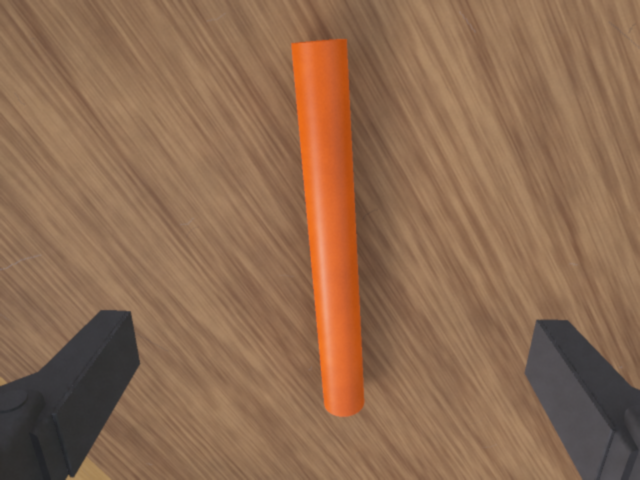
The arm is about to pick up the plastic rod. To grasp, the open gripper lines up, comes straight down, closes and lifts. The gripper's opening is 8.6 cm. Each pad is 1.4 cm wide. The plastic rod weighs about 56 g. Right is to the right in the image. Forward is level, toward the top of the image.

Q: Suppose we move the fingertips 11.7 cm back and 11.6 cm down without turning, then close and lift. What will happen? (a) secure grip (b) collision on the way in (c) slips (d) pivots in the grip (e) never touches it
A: a
